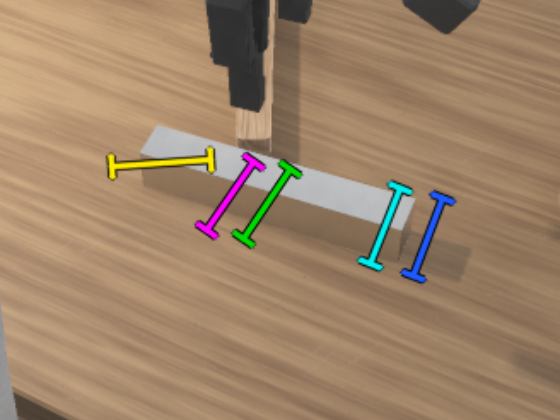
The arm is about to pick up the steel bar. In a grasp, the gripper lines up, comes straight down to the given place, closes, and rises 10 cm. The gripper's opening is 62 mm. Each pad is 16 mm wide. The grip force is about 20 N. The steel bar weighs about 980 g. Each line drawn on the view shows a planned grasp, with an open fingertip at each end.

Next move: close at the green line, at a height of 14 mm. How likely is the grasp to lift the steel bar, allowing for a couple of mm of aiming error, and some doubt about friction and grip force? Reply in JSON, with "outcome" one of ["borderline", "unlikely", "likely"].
{"outcome": "likely"}
